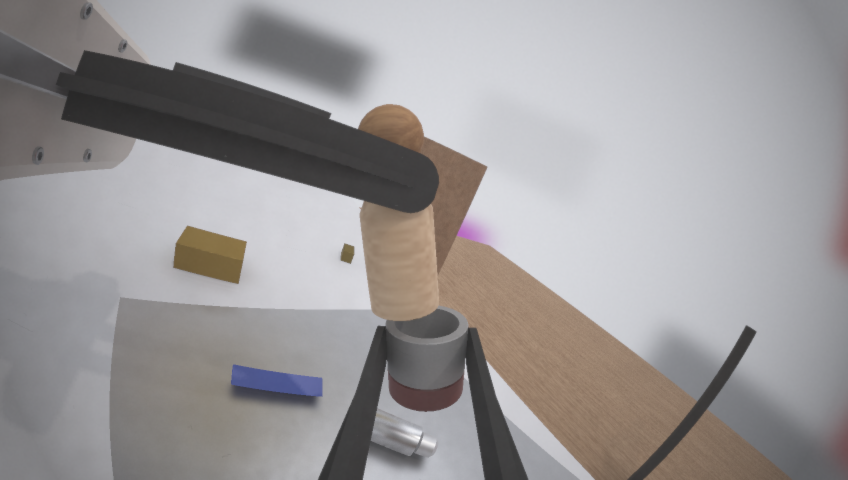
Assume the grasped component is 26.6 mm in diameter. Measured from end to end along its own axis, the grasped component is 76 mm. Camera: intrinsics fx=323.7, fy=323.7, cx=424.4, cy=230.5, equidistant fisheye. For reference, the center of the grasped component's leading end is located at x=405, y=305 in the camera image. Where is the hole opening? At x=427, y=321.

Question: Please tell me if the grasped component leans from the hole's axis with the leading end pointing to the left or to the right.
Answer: Right

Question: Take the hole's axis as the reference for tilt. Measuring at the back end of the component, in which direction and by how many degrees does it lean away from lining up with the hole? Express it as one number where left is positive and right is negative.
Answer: +5°

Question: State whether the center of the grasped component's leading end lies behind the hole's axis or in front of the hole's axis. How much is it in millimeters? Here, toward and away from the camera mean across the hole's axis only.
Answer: In front, 4.2 mm

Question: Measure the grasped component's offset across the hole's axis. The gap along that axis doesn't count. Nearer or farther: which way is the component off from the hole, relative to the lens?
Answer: Nearer

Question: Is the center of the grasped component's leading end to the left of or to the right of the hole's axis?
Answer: Left
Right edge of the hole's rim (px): x=459, y=321
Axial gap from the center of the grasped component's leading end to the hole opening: 9.5 mm
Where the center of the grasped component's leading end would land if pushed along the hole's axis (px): x=405, y=326
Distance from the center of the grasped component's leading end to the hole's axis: 9.8 mm
